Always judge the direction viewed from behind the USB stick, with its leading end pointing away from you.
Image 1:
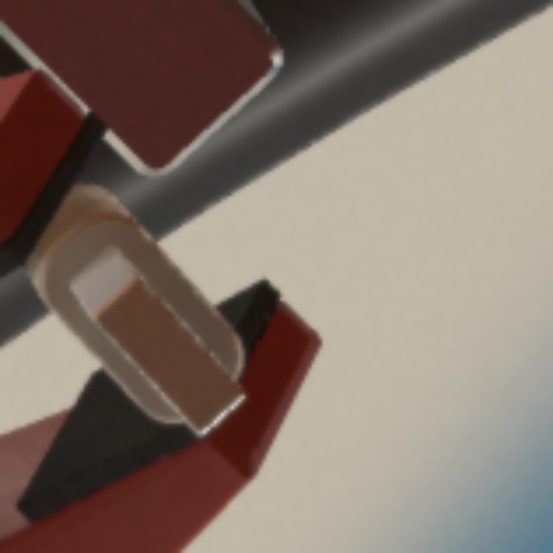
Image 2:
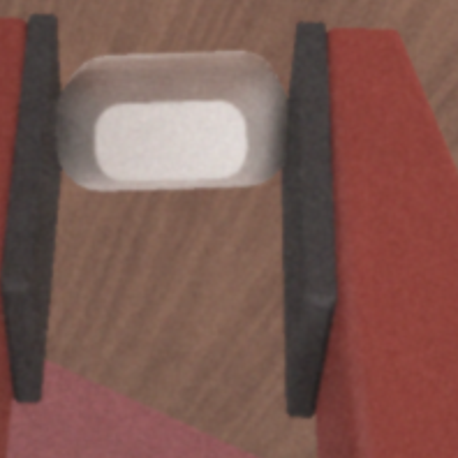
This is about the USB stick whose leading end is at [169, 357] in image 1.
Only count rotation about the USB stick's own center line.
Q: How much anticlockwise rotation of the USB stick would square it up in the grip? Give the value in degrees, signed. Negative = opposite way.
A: -4
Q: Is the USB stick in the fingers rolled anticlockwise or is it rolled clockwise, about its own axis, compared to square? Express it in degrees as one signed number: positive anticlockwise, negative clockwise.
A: 4
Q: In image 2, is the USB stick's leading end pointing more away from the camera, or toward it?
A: Away
